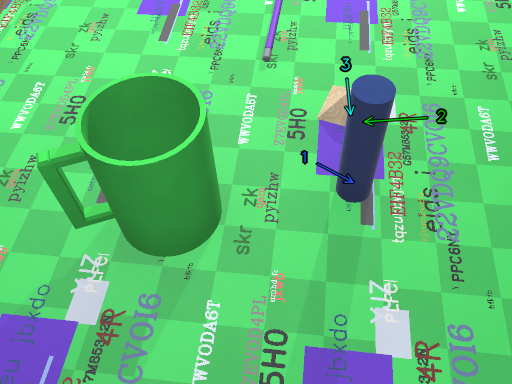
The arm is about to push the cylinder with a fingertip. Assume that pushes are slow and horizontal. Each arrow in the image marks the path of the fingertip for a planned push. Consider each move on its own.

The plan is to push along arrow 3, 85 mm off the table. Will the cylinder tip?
Yes.

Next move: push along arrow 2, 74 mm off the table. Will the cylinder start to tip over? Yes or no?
Yes
